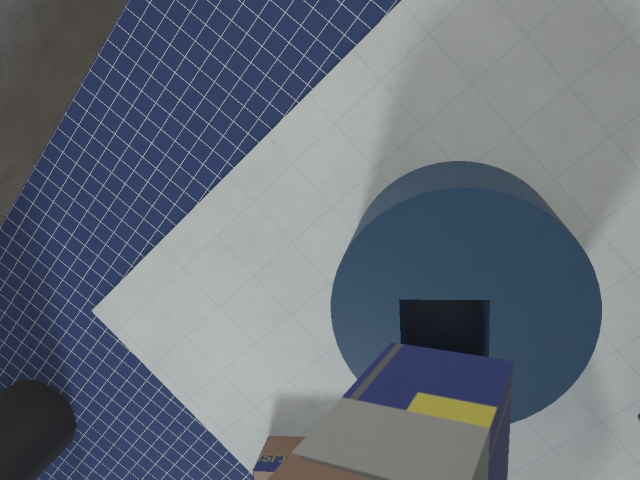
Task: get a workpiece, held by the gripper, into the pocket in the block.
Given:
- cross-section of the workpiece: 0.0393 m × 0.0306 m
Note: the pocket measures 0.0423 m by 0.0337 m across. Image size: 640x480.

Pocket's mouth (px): (444, 350)
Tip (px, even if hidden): (448, 420)
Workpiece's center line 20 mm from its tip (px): (427, 462)
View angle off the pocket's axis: 27°
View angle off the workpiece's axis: 32°
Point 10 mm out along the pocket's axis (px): (444, 362)
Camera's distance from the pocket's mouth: 23.0 cm
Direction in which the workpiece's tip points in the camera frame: [0.44, -0.21, 0.87]
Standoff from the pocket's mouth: 73.9 mm
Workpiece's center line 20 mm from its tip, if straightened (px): (450, 472)
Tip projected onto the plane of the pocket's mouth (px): (444, 307)
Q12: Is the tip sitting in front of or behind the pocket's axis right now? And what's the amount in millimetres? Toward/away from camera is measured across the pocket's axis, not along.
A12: In front, 17.9 mm
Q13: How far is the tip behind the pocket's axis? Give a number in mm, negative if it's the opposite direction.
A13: -17.9
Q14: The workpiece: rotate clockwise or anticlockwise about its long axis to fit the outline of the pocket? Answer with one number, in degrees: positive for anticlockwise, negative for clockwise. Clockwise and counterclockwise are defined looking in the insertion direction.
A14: 1
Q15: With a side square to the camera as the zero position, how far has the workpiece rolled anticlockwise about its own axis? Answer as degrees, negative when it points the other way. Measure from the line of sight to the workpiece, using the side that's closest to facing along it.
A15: 21
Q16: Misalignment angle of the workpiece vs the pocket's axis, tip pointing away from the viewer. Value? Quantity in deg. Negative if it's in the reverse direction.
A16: 5
